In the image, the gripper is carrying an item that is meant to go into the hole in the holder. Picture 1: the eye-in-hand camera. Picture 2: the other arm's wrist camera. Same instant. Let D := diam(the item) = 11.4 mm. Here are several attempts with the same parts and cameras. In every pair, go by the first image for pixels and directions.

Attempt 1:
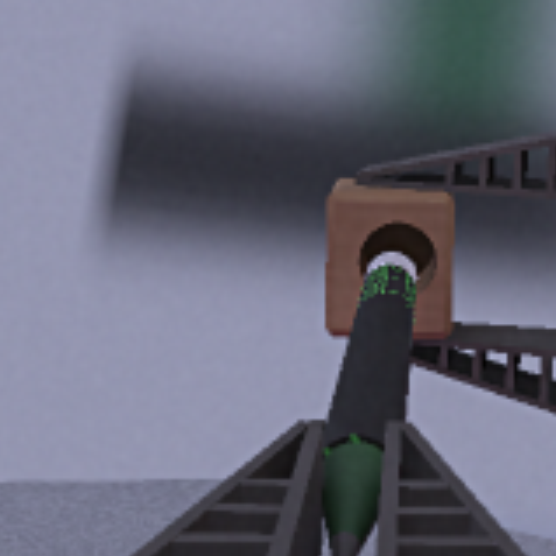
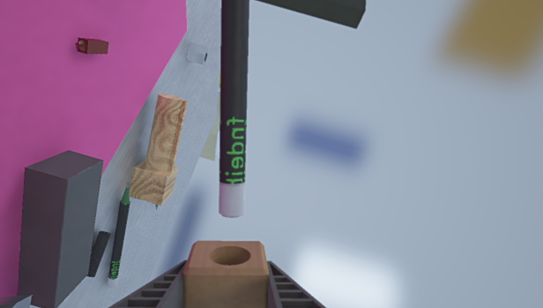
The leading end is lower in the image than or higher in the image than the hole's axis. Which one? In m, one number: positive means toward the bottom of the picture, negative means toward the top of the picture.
-0.0003

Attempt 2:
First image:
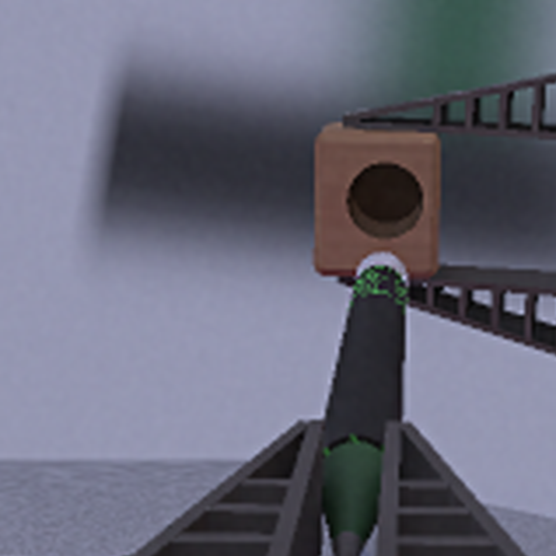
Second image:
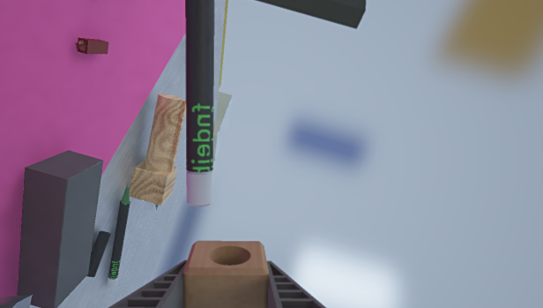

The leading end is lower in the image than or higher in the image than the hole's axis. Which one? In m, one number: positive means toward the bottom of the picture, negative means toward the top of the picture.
0.0136

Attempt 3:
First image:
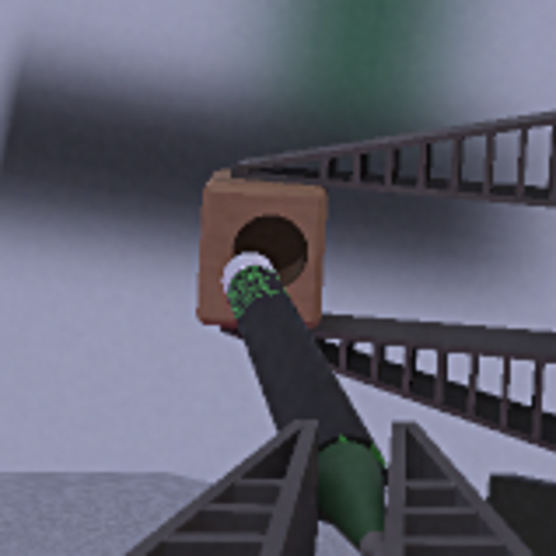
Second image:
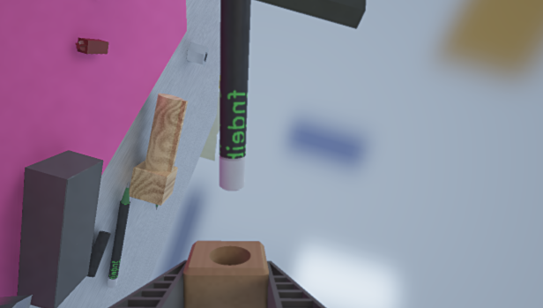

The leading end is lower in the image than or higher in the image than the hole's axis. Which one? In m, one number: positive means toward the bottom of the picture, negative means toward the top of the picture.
-0.0003
